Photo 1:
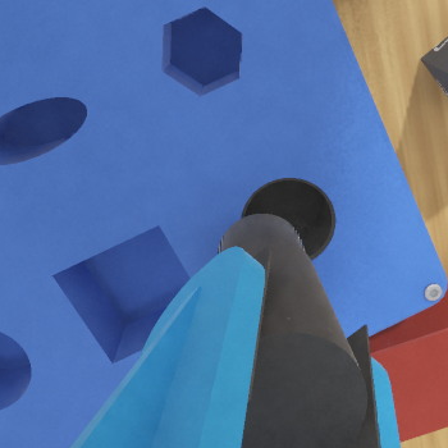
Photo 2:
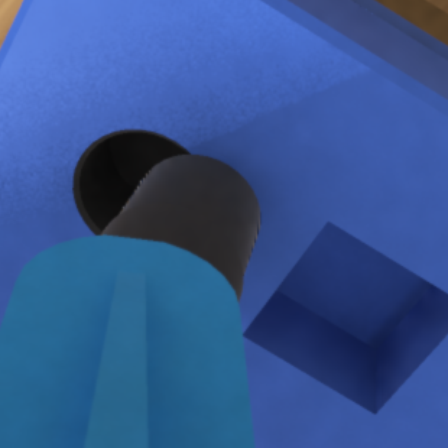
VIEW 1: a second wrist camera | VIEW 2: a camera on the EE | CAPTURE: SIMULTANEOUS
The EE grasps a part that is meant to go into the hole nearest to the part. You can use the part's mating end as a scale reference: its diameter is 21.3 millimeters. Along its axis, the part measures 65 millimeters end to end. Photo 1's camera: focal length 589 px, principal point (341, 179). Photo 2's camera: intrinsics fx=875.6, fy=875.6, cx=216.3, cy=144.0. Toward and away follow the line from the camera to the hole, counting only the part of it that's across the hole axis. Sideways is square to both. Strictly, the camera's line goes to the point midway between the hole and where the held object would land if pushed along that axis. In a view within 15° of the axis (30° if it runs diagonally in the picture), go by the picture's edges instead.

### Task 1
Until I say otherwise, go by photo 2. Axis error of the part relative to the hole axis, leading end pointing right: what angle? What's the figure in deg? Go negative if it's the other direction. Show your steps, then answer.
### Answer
Leading end at (199, 210)
10 mm back along its center line: (184, 239)
If it were straight, that would be at (186, 239)
The difference has a component of 1.9 px left
At about 6.39 px/mm, that's 1.9 / 6.39 = 0.3 mm
Its rear end leans asin(0.3 / 10) = 2° that way, so its leading end points right
Answer: 2
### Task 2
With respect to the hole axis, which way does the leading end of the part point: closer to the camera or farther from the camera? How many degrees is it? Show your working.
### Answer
If it were straight, the part would be seen about 30° from end-on
It's seen about 31° from end-on
Its rear end leans 31 - 30 = 1° farther from the camera, so its leading end points closer to the camera
Answer: Closer, 1°
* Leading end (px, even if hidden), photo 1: (260, 252)
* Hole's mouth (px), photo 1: (288, 223)
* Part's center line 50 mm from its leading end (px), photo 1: (277, 356)
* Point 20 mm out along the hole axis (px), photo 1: (296, 255)
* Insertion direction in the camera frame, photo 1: [-0.17, -0.28, 0.95]
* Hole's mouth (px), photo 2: (141, 195)
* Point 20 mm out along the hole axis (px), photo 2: (106, 255)
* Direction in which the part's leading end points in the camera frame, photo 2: [0.21, -0.40, 0.89]
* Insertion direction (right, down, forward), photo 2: [0.18, -0.39, 0.90]
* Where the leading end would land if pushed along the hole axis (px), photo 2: (199, 208)
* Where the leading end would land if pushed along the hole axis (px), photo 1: (260, 251)
